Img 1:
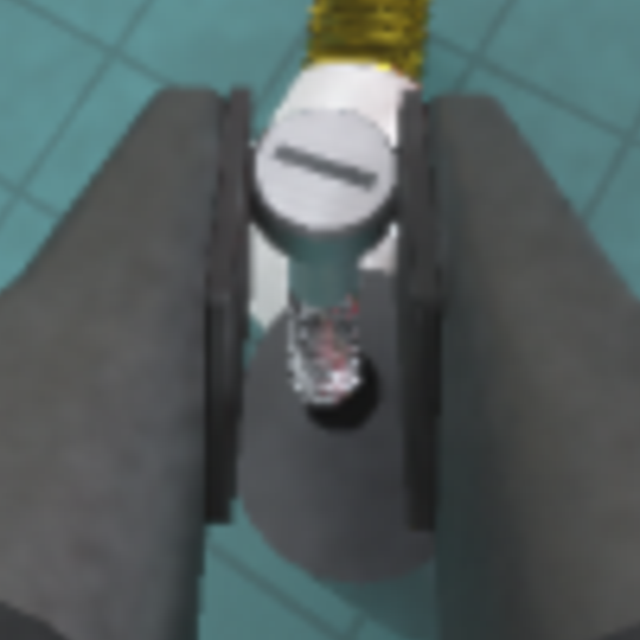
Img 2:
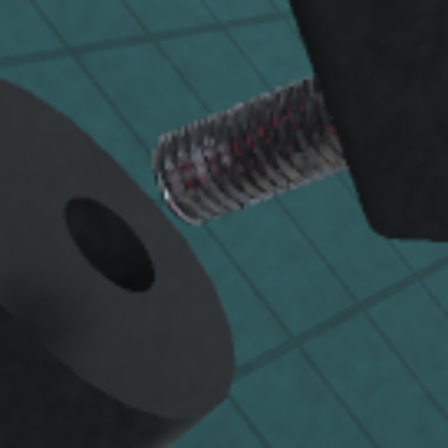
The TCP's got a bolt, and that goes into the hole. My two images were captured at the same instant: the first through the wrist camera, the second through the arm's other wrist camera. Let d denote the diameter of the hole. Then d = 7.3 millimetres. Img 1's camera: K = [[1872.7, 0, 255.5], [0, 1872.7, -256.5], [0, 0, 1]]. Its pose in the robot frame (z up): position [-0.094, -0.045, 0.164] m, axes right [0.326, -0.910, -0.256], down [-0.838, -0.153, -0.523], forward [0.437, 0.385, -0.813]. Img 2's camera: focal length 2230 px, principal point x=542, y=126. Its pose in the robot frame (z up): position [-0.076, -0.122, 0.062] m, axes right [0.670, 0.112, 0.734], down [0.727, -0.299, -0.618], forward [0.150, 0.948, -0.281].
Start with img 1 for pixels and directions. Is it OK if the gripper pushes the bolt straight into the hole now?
Not yet. Tilt the bolt's back end 13° left and 13° toward the bottom of the picture, pivoting on its tip. Then slide it straight in.

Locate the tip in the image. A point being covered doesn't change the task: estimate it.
x=322, y=372

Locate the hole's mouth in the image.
x=340, y=390

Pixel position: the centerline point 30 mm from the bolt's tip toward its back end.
x=324, y=174

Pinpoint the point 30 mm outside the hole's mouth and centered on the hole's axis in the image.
x=252, y=292

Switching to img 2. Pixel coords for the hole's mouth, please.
x=110, y=244

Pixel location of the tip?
x=179, y=180

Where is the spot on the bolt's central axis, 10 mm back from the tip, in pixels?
x=319, y=125

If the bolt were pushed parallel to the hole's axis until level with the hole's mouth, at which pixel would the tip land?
x=110, y=241

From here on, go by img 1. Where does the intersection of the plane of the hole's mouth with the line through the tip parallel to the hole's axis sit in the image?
x=338, y=390
